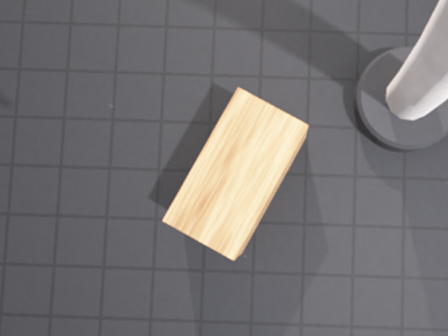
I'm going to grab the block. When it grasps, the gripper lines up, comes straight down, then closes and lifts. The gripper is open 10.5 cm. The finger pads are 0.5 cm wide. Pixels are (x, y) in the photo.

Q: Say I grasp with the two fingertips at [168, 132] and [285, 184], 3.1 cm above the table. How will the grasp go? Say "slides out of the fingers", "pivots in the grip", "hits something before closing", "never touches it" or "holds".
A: holds
